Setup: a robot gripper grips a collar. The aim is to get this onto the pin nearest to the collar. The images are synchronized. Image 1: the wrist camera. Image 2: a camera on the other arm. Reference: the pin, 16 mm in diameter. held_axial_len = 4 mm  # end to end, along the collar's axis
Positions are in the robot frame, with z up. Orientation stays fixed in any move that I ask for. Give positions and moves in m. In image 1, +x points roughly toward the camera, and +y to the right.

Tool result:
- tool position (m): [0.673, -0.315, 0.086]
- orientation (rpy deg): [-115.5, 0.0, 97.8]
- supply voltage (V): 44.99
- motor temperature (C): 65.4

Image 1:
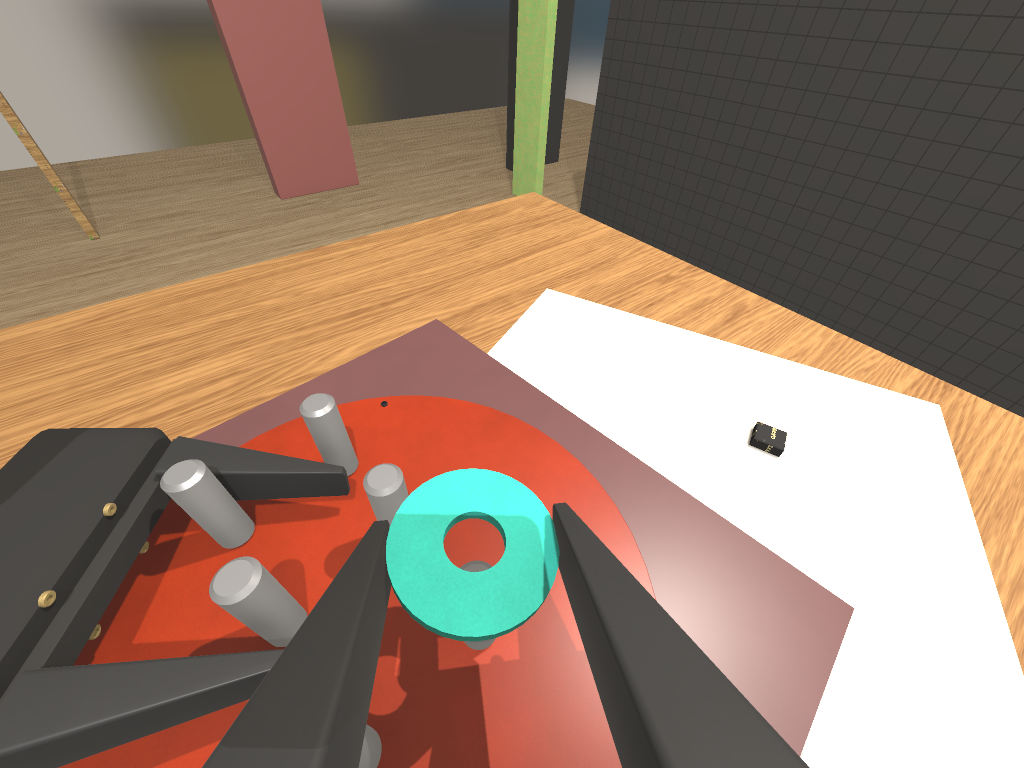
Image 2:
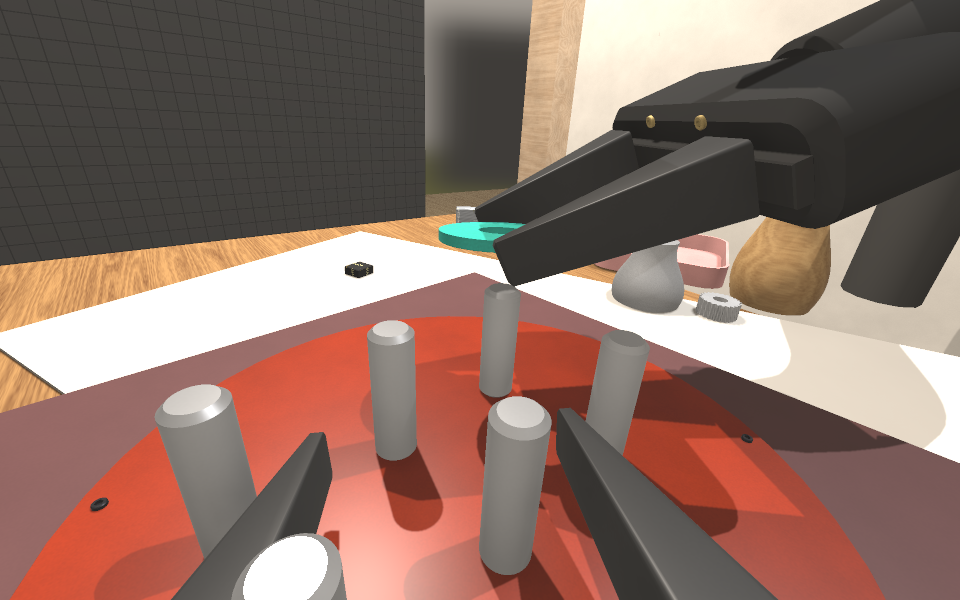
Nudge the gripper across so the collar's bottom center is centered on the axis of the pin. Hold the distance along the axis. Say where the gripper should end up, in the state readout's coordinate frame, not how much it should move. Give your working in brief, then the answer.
Now at [0.673, -0.315, 0.086]
Move by [0.002, 0.000, 0.000]
x: 0.673 + 0.002 = 0.675
y: -0.315 + 0.000 = -0.315
z: 0.086 + 0.000 = 0.086
So: [0.675, -0.315, 0.086]
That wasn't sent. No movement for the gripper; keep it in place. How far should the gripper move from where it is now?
[0.000, 0.000, 0.000]
